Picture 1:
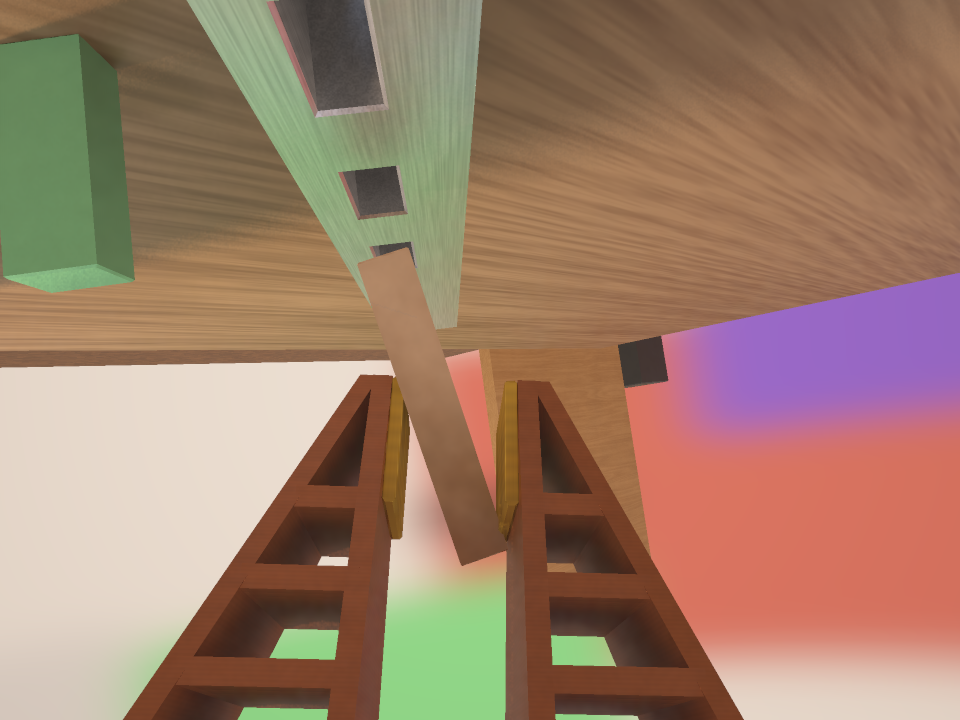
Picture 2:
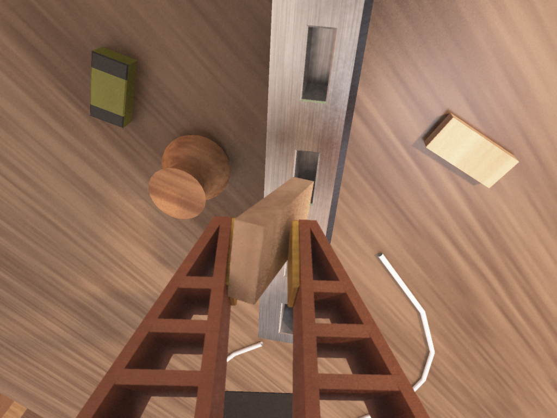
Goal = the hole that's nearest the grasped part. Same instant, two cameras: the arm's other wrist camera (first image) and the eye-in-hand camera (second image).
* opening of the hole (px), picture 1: (376, 195)
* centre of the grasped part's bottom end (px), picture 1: (384, 255)
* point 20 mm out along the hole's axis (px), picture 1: (394, 342)
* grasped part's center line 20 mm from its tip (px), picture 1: (433, 402)
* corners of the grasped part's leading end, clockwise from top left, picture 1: (356, 263), (408, 246), (406, 249), (364, 262)
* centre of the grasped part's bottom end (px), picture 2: (299, 207)
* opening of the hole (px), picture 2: (304, 178)
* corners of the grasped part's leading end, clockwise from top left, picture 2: (293, 176), (314, 181), (304, 237), (284, 231)
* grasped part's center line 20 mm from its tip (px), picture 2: (276, 230)
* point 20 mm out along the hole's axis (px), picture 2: (296, 216)
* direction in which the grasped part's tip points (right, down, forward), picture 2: [0.32, -0.29, 0.90]
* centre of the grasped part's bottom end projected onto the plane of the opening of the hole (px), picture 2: (302, 190)
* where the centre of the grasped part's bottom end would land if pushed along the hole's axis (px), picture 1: (375, 183)

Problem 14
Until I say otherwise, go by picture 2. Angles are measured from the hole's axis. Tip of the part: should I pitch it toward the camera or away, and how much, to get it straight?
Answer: Toward, 14.1°

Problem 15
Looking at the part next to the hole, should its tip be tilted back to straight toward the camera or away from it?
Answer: Its tip should be tilted back toward the camera.

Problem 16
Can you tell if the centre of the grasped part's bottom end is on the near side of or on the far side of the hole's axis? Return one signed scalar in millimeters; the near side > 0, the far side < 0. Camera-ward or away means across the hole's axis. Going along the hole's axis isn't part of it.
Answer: -4.3

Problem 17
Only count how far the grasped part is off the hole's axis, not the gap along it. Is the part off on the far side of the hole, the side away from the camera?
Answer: Yes

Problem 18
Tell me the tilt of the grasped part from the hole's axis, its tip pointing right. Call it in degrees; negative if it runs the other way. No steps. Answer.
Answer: +12.1

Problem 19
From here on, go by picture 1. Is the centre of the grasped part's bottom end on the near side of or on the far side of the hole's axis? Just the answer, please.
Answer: near side

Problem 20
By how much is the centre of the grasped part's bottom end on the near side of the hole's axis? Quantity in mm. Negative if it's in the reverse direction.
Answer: +4.3

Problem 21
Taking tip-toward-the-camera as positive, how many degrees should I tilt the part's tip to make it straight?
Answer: -14.4 degrees
